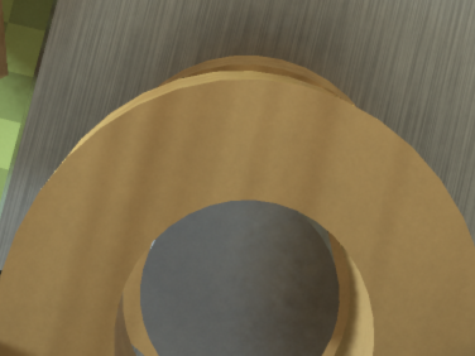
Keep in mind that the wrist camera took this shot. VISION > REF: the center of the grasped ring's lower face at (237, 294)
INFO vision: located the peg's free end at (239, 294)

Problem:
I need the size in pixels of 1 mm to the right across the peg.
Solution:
8.5
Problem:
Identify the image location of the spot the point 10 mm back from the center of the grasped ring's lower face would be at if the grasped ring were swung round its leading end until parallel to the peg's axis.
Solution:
(233, 331)
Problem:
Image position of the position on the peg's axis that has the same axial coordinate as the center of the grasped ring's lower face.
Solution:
(236, 328)
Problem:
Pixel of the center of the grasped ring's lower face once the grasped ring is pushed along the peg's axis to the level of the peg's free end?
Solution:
(239, 263)
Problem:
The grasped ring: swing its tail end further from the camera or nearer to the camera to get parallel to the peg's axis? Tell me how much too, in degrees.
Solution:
4° further
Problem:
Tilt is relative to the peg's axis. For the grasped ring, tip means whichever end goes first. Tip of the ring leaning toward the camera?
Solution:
No
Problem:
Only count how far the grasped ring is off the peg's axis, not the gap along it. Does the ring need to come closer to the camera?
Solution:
No.
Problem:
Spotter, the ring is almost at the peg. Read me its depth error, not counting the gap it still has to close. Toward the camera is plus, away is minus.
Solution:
+3.6 mm
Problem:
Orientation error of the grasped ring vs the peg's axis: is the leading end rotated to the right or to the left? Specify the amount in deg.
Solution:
5° left
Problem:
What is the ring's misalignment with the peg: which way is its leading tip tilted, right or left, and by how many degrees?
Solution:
Left, 5 degrees
